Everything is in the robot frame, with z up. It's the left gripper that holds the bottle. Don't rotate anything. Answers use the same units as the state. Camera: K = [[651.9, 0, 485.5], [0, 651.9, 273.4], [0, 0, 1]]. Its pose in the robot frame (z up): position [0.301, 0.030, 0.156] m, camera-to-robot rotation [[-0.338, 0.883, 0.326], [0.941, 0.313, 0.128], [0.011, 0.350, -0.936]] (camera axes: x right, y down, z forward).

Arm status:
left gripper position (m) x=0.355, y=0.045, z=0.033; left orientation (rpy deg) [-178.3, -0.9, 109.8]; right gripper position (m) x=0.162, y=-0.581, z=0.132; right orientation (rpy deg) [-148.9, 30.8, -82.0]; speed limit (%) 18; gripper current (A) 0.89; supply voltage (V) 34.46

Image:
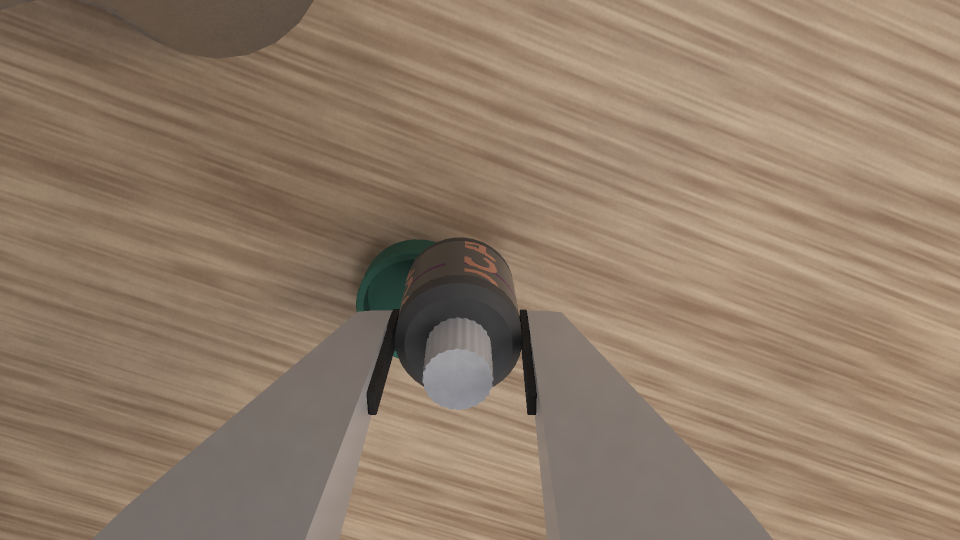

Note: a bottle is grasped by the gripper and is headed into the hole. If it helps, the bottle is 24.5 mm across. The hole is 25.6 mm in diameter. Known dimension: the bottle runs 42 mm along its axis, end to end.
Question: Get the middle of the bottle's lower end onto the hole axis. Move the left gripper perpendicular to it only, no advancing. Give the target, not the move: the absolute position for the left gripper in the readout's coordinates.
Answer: x=0.367, y=0.038, z=0.033

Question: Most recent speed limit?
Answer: 18%

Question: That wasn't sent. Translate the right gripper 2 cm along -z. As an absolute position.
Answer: x=0.162, y=-0.581, z=0.112
